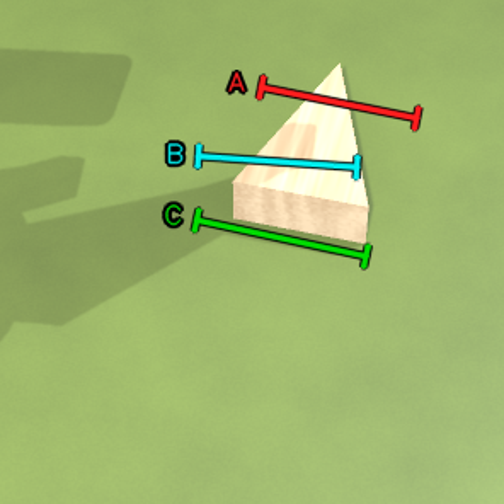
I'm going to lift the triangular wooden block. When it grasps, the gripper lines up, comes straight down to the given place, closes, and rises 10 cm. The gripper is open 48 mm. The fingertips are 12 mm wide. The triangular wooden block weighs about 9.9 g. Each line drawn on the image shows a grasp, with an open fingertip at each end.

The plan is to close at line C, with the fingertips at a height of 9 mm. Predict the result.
The fingers miss it, and close on air.
